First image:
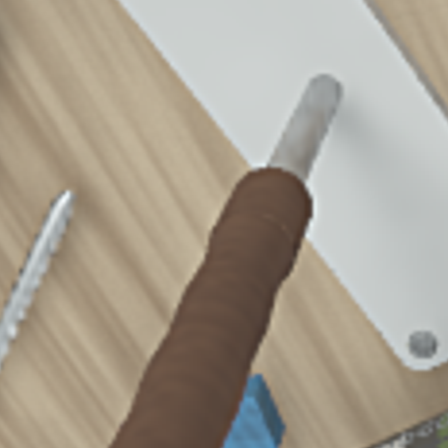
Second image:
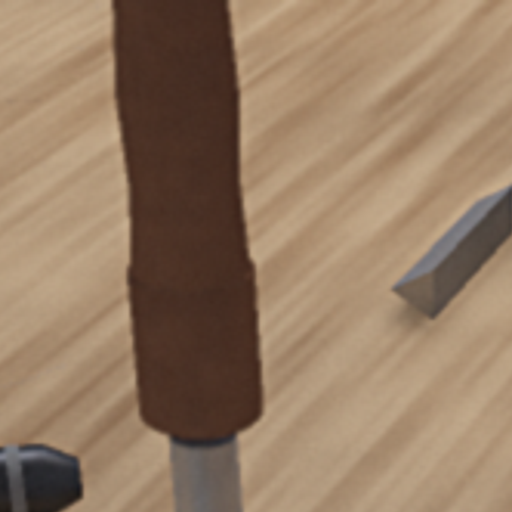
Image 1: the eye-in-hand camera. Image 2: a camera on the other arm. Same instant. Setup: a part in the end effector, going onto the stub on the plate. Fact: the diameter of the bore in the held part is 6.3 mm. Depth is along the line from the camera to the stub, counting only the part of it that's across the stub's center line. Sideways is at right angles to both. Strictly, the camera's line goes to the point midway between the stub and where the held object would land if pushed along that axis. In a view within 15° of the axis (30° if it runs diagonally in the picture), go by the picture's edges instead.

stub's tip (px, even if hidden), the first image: [275, 198]
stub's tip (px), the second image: [203, 433]
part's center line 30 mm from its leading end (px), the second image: [174, 50]
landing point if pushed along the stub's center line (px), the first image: [275, 197]
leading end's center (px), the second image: [202, 414]
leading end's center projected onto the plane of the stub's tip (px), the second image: [203, 433]
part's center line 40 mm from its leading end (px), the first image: [192, 389]
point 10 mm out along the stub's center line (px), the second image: [194, 320]
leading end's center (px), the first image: [272, 203]
